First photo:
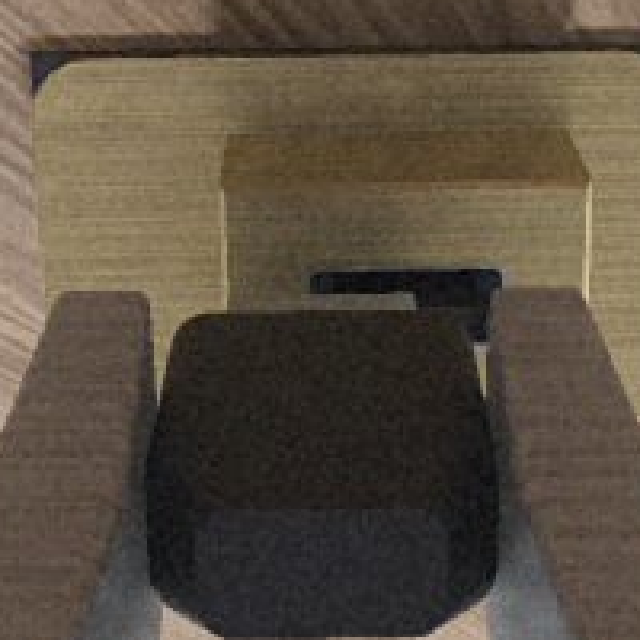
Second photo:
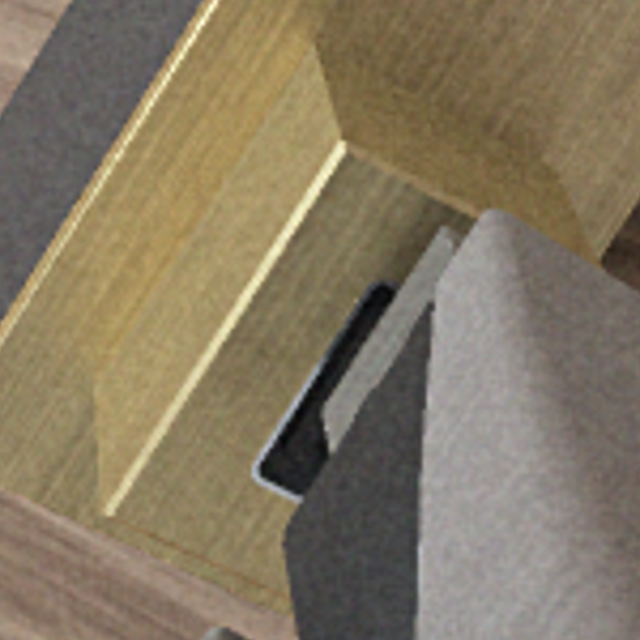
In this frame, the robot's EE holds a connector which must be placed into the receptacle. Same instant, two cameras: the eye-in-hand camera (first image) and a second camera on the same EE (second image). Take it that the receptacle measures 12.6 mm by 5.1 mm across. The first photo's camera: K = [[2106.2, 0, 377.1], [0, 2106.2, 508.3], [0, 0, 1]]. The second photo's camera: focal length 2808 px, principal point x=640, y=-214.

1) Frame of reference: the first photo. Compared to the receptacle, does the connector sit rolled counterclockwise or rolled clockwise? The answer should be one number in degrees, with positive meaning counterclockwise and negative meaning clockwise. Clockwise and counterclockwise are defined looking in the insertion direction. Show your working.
Across its leading end, its midline runs from x=228, y=327 to x=414, y=325
Matched to the receptacle, that would run from x=228, y=328 to x=414, y=325
So it's rolled about 0°
Final answer: 0
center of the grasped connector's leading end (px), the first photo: x=321, y=326
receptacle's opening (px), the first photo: x=406, y=307
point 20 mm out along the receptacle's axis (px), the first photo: x=420, y=412
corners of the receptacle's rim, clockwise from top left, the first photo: x=309, y=271, x=502, y=268, x=501, y=343, x=311, y=346
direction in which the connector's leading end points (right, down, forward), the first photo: [-0.03, -0.39, 0.92]
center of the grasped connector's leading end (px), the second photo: x=416, y=335
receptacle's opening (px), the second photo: x=356, y=397
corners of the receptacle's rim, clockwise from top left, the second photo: x=378, y=280, x=460, y=321, x=335, y=513, x=252, y=474
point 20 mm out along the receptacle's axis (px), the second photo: x=405, y=598
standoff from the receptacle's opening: 3.1 mm
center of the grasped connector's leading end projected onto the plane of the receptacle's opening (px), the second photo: x=409, y=310
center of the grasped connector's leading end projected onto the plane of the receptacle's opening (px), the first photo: x=321, y=312
